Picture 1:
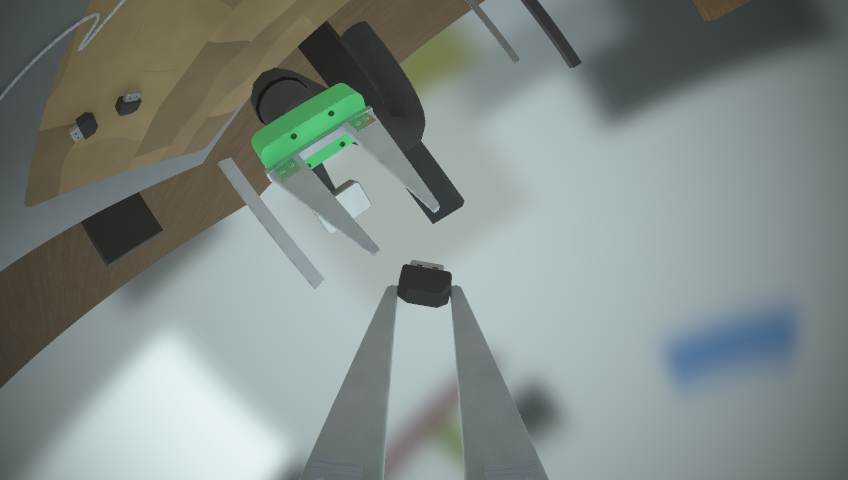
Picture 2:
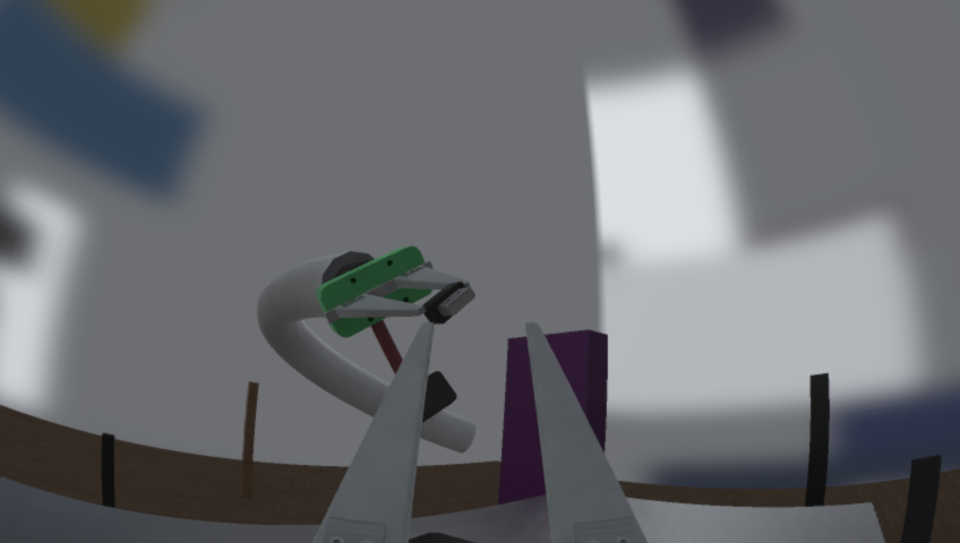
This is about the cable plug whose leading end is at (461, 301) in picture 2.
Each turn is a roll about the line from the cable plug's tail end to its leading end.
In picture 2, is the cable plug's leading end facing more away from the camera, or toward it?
toward
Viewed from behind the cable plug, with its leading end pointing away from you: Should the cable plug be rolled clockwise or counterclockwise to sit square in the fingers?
counterclockwise
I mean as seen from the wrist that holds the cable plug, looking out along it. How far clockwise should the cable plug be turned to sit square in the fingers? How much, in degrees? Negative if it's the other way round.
-9
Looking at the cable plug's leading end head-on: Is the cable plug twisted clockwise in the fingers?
no
